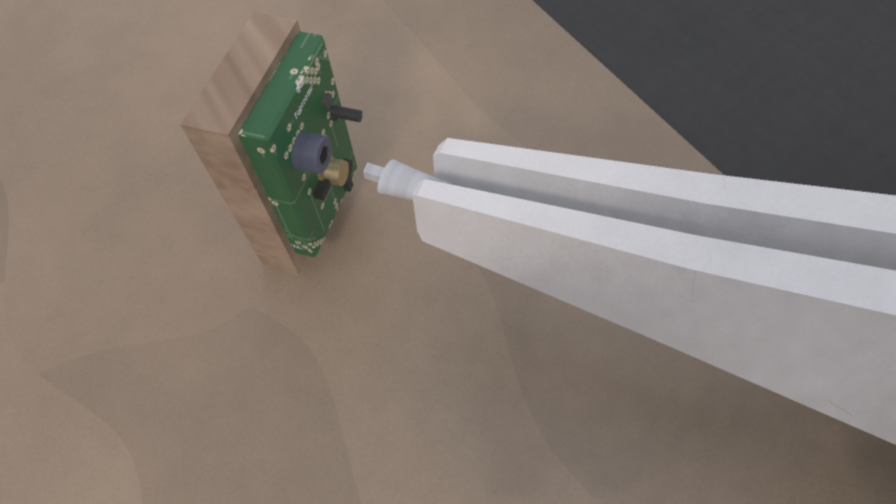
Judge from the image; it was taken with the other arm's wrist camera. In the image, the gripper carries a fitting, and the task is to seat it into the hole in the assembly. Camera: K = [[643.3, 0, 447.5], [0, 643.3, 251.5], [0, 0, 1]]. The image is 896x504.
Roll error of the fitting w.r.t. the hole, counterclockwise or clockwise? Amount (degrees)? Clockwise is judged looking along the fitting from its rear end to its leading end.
Hard to tell from this view: probably between 8 degrees clockwise and 20 degrees counterclockwise. A closer look or another angle would help.
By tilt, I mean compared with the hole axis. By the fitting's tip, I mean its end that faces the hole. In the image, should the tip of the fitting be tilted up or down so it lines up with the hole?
down
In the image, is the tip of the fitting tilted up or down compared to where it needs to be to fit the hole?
up
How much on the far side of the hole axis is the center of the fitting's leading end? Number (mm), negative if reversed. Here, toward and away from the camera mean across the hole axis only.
2
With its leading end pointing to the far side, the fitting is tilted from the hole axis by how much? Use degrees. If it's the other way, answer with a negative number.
4
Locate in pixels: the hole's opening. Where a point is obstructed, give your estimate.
[324, 155]
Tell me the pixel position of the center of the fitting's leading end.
[367, 169]
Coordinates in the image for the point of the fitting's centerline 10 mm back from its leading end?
[403, 181]
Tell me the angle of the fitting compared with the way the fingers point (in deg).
2
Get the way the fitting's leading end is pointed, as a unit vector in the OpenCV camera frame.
[-0.92, -0.32, 0.23]
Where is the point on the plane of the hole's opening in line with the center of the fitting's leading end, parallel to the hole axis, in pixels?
[326, 161]
